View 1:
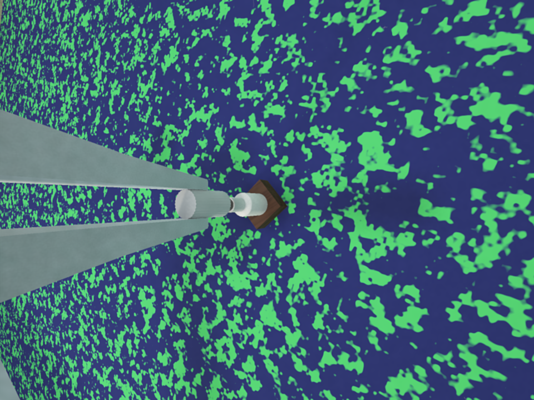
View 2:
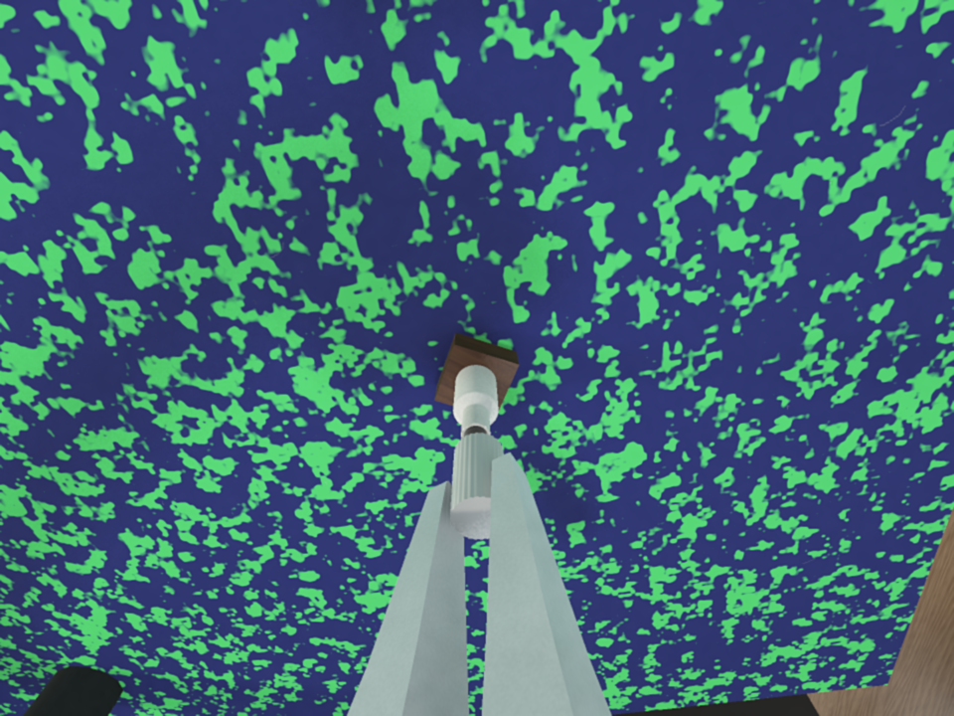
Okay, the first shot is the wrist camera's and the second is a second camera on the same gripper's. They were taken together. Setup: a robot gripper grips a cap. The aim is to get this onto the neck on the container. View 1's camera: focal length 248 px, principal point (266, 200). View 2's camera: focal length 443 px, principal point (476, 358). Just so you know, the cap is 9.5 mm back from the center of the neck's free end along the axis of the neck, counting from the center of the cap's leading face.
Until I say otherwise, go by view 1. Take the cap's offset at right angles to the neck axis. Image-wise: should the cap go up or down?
Down
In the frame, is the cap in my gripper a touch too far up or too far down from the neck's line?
up
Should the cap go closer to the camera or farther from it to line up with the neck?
Farther
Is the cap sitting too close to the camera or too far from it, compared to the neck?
Too close
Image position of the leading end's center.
(220, 203)
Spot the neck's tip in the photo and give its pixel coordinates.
(228, 204)
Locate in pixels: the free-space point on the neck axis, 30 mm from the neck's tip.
(197, 205)
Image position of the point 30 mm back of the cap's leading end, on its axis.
(186, 204)
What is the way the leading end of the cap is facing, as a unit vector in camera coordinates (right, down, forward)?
[0.51, 0.01, 0.86]
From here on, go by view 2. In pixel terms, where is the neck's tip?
(475, 435)
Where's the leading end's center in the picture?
(478, 452)
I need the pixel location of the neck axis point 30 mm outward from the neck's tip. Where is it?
(475, 492)
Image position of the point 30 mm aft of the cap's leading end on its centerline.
(479, 516)
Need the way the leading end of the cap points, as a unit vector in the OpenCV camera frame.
[0.00, -0.45, 0.89]
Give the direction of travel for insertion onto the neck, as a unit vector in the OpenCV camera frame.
[0.00, -0.45, 0.89]
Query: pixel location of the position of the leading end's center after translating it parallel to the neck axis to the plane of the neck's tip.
(478, 436)
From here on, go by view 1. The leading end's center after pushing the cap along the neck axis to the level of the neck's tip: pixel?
(229, 203)
